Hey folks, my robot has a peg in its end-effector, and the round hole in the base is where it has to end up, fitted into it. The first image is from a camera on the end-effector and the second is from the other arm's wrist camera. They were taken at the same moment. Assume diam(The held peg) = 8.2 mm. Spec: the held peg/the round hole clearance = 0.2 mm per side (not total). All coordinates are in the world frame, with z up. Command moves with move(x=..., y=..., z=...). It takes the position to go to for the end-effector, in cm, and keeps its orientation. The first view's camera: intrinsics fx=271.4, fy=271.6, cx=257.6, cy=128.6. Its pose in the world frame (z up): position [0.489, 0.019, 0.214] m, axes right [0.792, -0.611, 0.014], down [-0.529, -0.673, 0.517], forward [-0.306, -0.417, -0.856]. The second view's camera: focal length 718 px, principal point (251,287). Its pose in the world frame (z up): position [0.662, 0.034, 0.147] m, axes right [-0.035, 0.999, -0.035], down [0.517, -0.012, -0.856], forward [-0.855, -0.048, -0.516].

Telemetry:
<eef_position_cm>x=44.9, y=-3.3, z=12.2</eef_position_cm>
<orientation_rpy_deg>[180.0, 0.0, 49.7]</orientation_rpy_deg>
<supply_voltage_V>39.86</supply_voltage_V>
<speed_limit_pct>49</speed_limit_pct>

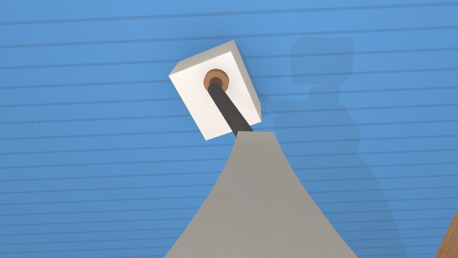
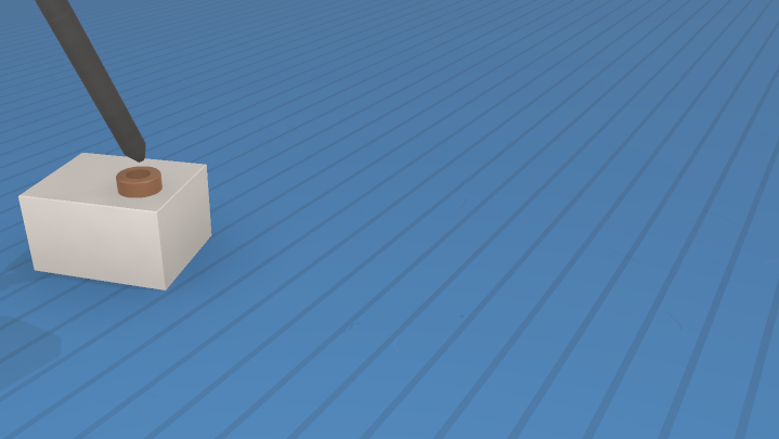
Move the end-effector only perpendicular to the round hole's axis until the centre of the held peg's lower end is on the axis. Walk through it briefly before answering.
Now at x=44.9, y=-3.3, z=12.2
Move by x=0.1, y=-0.1, z=0.0
x: 44.9 + 0.1 = 45.0
y: -3.3 - 0.1 = -3.4
z: 12.2 + 0.0 = 12.2
=> move(x=45.0, y=-3.4, z=12.2)
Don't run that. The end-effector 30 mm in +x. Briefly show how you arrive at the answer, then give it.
Now at x=44.9, y=-3.3, z=12.2
Move by x=3.0, y=0.0, z=0.0
x: 44.9 + 3.0 = 47.9
y: -3.3 + 0.0 = -3.3
z: 12.2 + 0.0 = 12.2
=> move(x=47.9, y=-3.3, z=12.2)
